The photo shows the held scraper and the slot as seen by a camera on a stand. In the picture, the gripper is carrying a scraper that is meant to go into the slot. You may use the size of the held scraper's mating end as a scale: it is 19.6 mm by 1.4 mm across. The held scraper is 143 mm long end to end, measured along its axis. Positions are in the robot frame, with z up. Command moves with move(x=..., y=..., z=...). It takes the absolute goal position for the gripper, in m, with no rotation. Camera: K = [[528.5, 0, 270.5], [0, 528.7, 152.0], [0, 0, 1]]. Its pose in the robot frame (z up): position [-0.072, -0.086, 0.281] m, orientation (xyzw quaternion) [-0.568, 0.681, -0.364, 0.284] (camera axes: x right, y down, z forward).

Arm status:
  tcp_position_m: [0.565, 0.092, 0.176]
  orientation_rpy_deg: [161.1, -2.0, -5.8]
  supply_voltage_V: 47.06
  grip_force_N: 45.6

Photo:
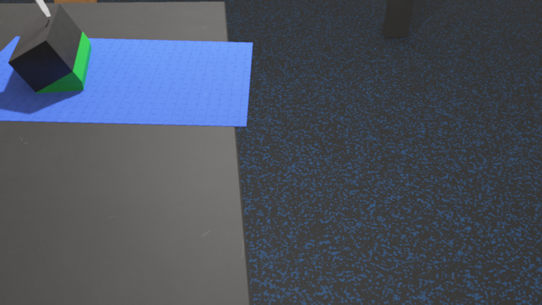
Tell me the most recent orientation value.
[161.1, -2.0, -5.8]
